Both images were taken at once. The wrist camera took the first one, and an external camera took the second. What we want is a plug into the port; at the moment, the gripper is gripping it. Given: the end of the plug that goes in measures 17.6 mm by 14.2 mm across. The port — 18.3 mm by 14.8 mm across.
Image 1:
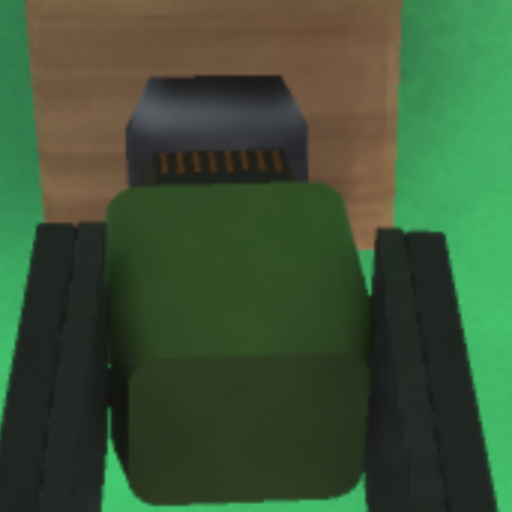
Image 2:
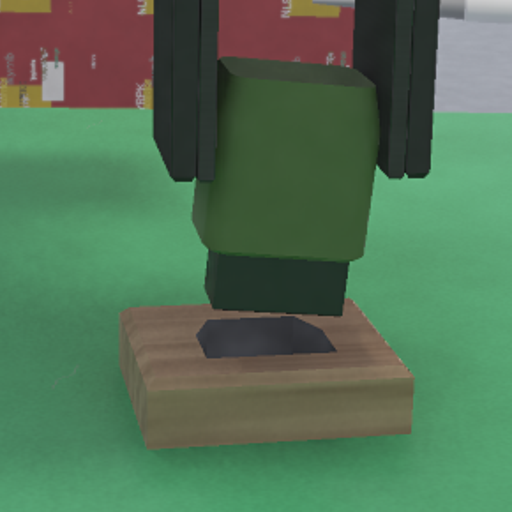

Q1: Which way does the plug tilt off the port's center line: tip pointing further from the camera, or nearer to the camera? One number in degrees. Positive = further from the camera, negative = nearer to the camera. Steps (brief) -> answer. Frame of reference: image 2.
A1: If it were straight, the plug would be seen about 71° from end-on
It's seen about 72° from end-on
Its tail end leans 72 - 71 = 1° further from the camera, so its tip points nearer to the camera
Answer: -1
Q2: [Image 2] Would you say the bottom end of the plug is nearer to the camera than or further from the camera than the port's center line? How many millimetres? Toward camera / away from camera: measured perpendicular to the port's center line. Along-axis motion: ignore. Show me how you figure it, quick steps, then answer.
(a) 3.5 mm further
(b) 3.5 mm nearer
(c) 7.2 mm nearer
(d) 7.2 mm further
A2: Image 2: tip at [268, 296], port at [261, 335]
Image 1: tip at [217, 211], port at [217, 141]
Let g be the gap along the axis, d the offset away from image 2's camera, and s the offset to the right in image 2
s ≈ 0.8 mm
In image 2 it looks 5.4 mm out along the axis: 0.93 g + 0.36 d = 5.4
In image 1 it looks 6.8 mm out along the axis: 0.52 g - 0.84 d + 0.16 s = 6.8
Solving: g = 7.2 mm, d = -3.5 mm
Answer: b
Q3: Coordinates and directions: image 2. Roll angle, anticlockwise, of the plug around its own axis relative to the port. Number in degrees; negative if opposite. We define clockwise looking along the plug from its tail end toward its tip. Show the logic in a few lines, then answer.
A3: Across its tip, its midline runs from [205, 292] to [330, 299]
Matched to the port, that would run from [205, 293] to [330, 299]
So it's rolled about 2° clockwise
Answer: -2
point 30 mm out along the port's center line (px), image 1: [213, 329]
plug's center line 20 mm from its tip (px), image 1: [235, 341]
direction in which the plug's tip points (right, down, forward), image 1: [-0.08, -0.50, 0.86]
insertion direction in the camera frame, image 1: [0.01, -0.51, 0.86]
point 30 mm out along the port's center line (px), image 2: [267, 128]
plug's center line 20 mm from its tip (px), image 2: [285, 155]
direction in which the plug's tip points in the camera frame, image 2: [-0.11, 0.97, 0.23]
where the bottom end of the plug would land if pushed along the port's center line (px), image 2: [266, 345]
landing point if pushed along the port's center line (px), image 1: [217, 171]
